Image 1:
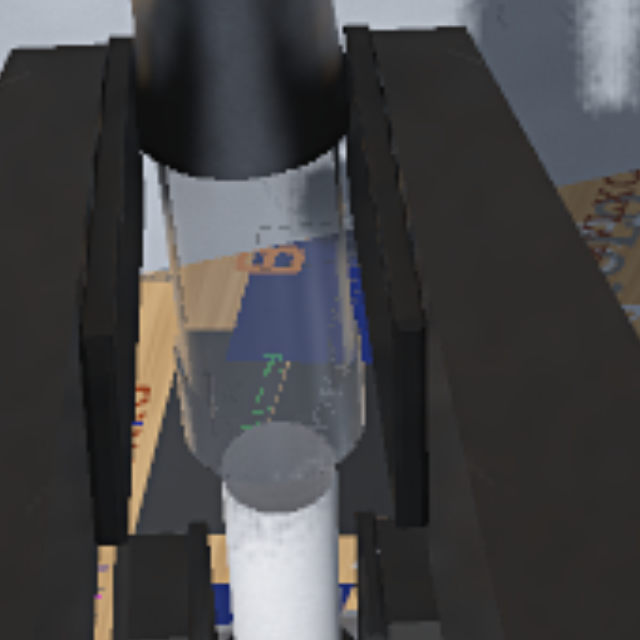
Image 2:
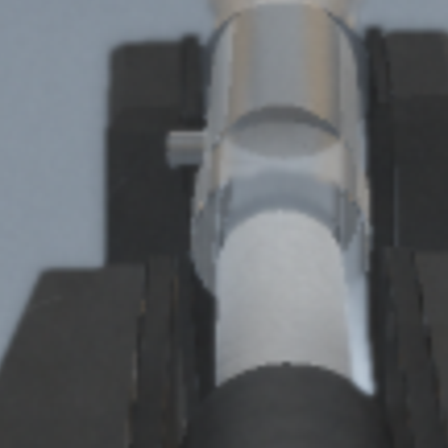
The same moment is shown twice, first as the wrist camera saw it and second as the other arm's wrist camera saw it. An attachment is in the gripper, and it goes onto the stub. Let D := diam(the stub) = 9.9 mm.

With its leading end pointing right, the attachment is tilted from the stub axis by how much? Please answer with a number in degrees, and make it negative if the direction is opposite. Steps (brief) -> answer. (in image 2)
Leading end at x=280, y=246
30 mm back along its center line: x=284, y=85
If it were straight, that would be at x=275, y=115
The difference has a component of 10.6 px right
At about 10.45 px/mm, that's 10.6 / 10.45 = 1.0 mm
Its rear end leans asin(1.0 / 30) = 2° that way, so its leading end points left
Answer: -2

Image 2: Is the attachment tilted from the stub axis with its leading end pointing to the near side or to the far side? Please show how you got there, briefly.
Leading end at x=280, y=246
30 mm back along its center line: x=284, y=85
If it were straight, that would be at x=275, y=115
The difference has a component of 31.0 px to the near side
At about 9.67 px/mm, that's 31.0 / 9.67 = 3.2 mm
Its rear end leans asin(3.2 / 30) = 6° that way, so its leading end points to the far side
Answer: Far side

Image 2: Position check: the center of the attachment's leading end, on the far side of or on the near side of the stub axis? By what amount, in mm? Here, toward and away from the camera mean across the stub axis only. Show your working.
Leading end at x=280, y=246, stub at x=280, y=267
Gap along the axis ≈ 8.5 mm
Pushed straight on, it lands at x=282, y=290
Its miss has a component of 23.8 px to the far side
Scale that way ≈ 11.31 px/mm
Offset = 23.8 / 11.31 = 2.1 mm
Answer: Far side, 2.1 mm
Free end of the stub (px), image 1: x=278, y=466
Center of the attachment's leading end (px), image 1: x=275, y=419
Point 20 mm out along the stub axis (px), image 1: x=268, y=302
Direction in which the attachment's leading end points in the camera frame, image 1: [0.07, 0.88, 0.47]
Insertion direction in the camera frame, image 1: [0.03, 0.83, 0.56]
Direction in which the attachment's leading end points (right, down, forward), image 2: [0.00, 0.46, -0.89]
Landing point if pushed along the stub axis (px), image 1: x=278, y=486
